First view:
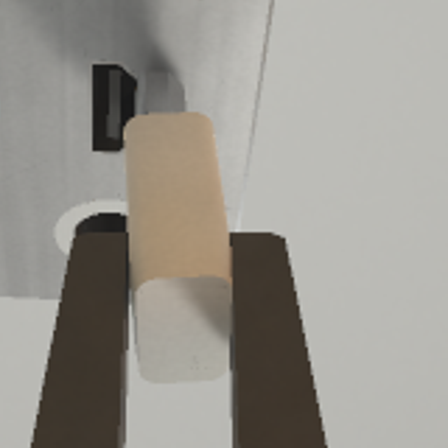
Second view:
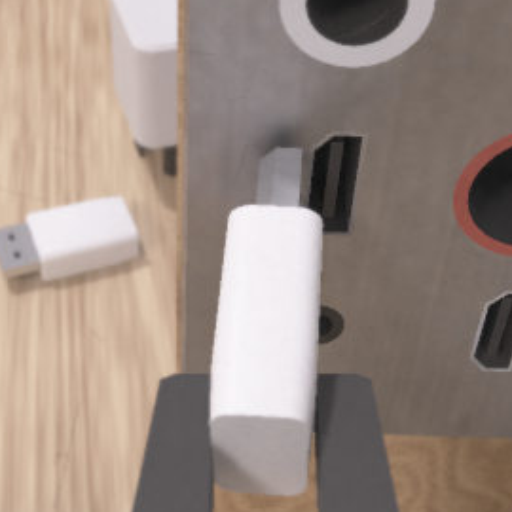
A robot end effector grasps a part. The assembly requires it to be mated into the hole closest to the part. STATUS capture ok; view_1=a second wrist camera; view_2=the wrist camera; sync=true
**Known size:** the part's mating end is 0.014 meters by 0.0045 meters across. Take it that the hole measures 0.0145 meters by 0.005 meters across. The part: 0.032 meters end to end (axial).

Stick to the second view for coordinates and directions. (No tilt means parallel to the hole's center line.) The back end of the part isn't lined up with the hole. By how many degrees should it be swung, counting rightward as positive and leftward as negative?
+4°
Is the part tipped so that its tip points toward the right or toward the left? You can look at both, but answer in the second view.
Its tip points toward the right.
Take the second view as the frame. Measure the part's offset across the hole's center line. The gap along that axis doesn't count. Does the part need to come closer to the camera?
No.
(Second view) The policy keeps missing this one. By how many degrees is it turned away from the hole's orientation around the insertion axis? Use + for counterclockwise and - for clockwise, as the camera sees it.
3°
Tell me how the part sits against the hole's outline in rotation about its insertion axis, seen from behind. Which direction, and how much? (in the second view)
Counterclockwise, 3 degrees
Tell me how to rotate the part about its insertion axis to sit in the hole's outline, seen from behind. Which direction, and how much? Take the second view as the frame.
Clockwise, 3 degrees
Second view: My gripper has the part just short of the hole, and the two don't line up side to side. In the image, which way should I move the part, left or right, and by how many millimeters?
Right, 6 mm
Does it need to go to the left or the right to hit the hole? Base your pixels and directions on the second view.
right
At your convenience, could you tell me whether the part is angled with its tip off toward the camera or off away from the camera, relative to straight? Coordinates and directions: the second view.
Toward
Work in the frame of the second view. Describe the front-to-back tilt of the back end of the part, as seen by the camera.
Leaning away from the camera
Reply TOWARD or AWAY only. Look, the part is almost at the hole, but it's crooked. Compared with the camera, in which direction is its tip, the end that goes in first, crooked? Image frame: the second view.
TOWARD
